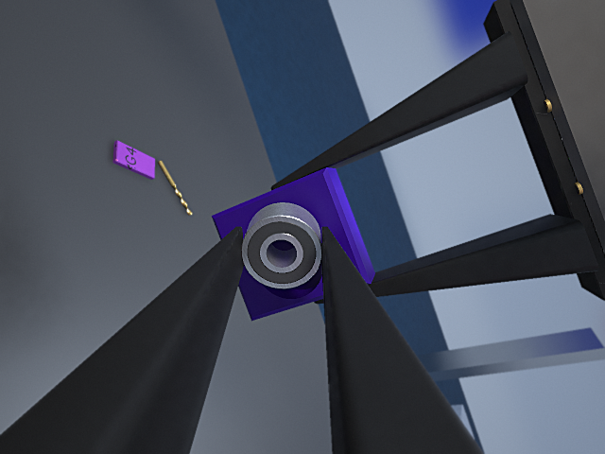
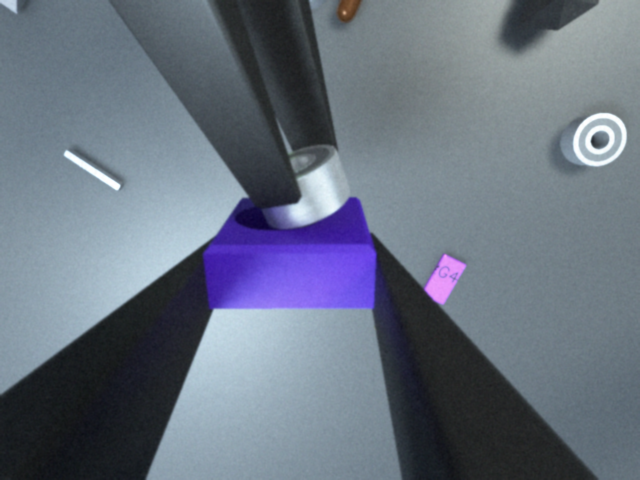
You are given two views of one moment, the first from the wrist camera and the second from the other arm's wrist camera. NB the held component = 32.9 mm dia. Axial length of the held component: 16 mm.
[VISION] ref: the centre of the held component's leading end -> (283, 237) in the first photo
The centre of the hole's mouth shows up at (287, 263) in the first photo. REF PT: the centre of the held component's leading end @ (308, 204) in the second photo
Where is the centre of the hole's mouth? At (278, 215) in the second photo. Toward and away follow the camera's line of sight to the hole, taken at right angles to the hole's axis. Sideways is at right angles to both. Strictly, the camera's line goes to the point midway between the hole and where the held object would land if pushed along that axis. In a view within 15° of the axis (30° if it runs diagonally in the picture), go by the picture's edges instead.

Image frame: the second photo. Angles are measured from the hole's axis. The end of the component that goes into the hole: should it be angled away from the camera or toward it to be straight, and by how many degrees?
Toward the camera, 7°
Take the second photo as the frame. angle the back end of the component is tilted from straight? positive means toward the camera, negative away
+7°
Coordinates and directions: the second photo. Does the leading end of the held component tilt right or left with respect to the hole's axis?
right
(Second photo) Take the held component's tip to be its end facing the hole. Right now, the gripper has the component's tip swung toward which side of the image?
Right
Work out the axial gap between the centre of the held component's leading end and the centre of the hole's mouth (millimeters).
6.0 mm
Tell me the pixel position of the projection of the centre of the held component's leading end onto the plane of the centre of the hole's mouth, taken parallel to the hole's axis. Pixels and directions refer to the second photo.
(308, 219)
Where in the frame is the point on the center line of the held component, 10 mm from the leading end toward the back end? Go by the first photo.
(282, 247)
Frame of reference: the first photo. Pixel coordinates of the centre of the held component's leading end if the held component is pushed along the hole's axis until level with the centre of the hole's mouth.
(288, 236)
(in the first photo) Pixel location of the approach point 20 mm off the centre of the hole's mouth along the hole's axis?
(272, 273)
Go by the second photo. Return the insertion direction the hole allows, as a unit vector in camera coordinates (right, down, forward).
[0.01, 0.93, 0.36]
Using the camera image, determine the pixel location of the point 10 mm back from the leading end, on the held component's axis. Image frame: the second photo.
(298, 180)
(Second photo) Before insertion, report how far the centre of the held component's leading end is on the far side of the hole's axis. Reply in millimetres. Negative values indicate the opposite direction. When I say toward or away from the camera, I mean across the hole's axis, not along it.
-5.8
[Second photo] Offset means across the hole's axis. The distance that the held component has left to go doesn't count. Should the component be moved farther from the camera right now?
Yes
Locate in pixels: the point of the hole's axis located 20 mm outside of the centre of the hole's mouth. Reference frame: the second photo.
(276, 164)
